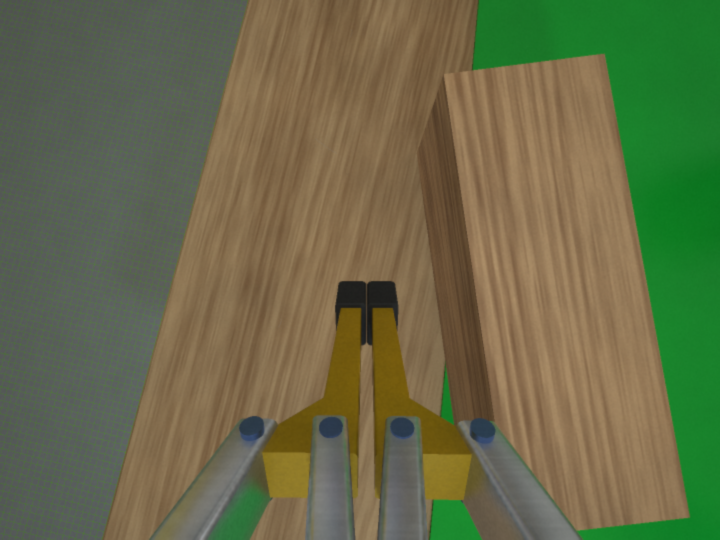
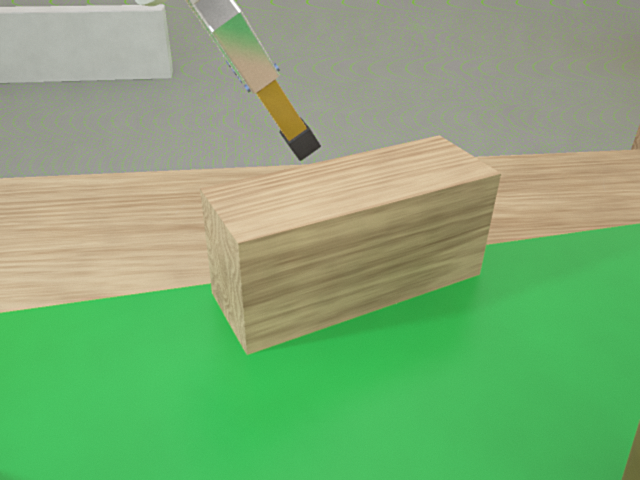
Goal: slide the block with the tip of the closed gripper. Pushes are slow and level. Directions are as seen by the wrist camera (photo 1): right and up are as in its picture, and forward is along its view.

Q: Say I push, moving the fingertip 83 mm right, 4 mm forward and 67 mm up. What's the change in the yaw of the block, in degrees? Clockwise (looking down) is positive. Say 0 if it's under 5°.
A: 37

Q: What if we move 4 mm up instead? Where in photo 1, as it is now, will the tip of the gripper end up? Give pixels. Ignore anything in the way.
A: (366, 288)

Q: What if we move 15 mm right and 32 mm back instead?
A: (426, 310)

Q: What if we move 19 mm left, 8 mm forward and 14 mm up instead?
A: (314, 262)

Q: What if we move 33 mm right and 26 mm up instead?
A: (461, 225)

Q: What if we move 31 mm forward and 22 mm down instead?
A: (365, 344)

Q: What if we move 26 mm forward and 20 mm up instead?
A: (365, 248)

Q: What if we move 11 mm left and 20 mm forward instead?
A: (338, 296)
